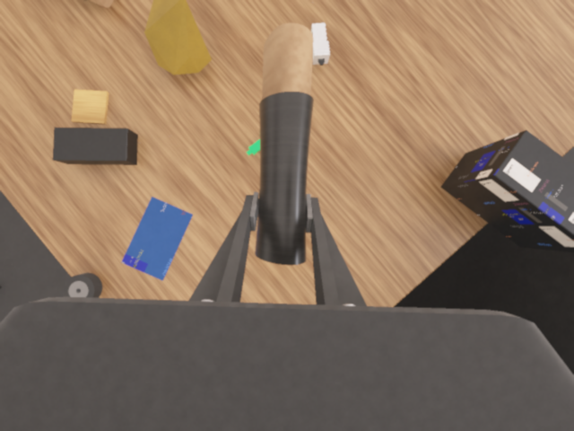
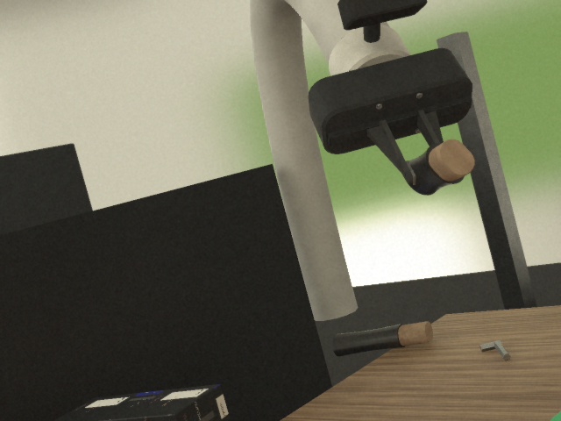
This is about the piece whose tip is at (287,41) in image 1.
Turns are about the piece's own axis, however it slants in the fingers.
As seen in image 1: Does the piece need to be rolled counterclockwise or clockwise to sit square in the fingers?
Counterclockwise
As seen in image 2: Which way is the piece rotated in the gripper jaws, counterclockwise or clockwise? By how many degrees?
Counterclockwise, 27°
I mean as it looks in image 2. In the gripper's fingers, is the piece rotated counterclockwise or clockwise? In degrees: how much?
Counterclockwise, 27°
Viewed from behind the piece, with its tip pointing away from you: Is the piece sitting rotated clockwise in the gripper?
Yes
